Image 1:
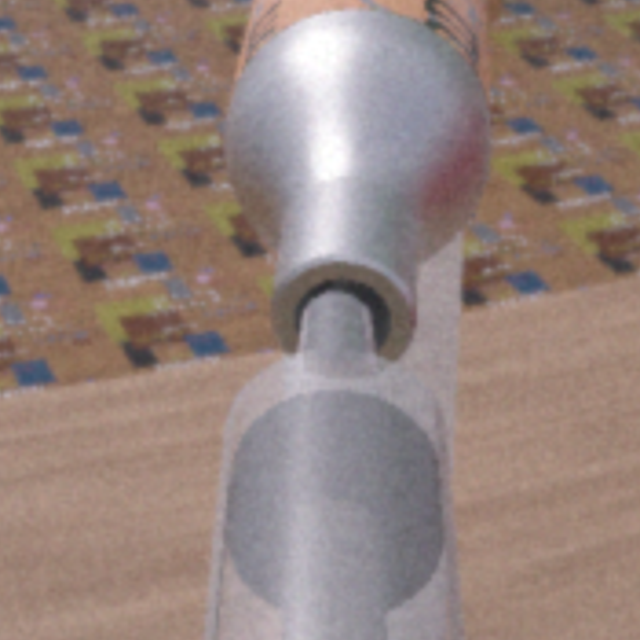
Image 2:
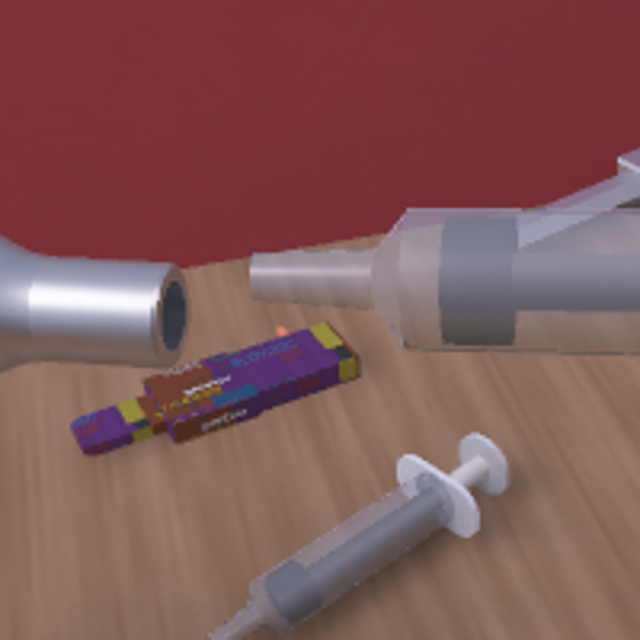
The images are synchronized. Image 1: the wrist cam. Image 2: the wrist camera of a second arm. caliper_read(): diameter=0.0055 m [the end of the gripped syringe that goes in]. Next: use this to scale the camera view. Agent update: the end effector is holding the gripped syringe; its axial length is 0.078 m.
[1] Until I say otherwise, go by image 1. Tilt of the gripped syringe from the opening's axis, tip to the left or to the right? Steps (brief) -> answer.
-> Tip at (336, 322)
20 mm back along its center line: (335, 500)
If it were straight, that would be at (320, 505)
The difference has a component of 14.7 px to the right
At about 18.43 px/mm, that's 14.7 / 18.43 = 0.8 mm
Its back end leans asin(0.8 / 20) = 2° that way, so its tip points to the left
=> left

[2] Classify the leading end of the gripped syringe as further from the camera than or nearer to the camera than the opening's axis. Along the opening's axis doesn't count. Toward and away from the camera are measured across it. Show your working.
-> Image 1: tip at (336, 322), opening at (342, 320)
Image 2: tip at (255, 277), opening at (173, 316)
Let g be the gap along the axis, d the offset away from image 1's camera, and s the offset to the right in image 1
s ≈ -0.4 mm
In image 1 it looks 0.1 mm out along the axis: 0.51 g + 0.86 d = 0.1
In image 2 it looks 7.1 mm out along the axis: 0.94 g + 0.18 d + 0.29 s = 7.1
Solving: g = 8.6 mm, d = -5.0 mm
=> nearer
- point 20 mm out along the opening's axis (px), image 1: (328, 488)
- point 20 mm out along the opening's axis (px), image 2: (381, 328)
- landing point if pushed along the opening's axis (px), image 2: (165, 272)
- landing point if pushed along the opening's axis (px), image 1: (342, 257)
